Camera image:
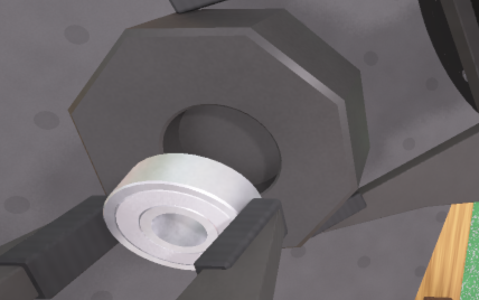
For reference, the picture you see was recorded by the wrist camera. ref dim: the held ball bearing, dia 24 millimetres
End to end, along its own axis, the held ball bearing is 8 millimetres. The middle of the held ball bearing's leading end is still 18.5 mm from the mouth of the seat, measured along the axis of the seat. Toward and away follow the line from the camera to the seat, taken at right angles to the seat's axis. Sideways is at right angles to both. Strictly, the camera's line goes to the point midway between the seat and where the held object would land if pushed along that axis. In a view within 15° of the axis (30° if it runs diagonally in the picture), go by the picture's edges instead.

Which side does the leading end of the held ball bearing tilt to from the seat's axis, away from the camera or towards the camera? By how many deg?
10 deg towards
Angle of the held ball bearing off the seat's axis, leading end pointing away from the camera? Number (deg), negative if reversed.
-10
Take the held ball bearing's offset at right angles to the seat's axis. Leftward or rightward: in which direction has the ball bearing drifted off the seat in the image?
Rightward
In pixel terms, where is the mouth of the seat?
(221, 156)
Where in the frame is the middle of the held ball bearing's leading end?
(198, 201)
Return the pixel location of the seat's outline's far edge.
(191, 190)
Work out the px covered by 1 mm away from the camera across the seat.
3.8
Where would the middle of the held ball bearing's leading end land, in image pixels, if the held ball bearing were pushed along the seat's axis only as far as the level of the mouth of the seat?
(235, 158)
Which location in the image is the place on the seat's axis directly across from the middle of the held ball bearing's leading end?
(182, 199)
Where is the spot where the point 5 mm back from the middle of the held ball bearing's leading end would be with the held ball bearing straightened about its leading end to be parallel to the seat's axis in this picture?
(185, 215)
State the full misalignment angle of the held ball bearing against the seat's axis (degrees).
12
